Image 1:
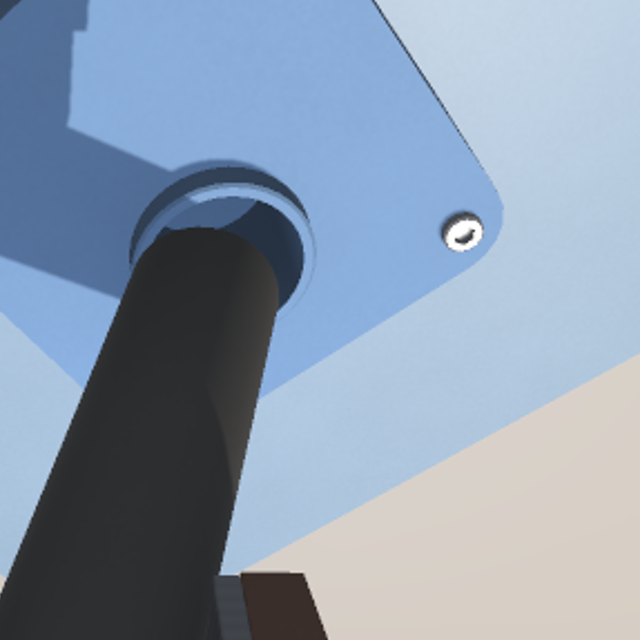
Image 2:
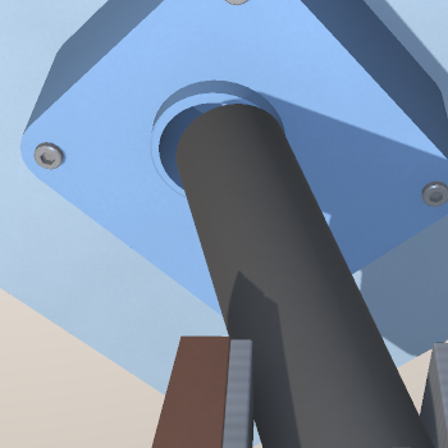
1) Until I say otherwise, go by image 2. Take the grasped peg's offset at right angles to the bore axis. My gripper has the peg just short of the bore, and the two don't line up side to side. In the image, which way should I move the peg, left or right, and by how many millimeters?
Left, 2 mm
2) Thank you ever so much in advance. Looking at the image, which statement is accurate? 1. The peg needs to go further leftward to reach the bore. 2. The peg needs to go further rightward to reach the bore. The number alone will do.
1
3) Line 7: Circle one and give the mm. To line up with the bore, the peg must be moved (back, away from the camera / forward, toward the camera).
Back, away from the camera, 2 mm
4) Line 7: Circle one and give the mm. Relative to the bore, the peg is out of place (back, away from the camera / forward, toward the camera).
Forward, toward the camera, 2 mm
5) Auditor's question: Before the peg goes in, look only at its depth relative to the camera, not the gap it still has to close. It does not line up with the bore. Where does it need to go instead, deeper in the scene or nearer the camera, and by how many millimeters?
Deeper in the scene, 2 mm
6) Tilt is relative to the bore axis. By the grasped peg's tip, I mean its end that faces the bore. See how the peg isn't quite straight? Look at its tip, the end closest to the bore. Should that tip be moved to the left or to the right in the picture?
Right
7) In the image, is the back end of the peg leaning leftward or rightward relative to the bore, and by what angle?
Rightward, 16°
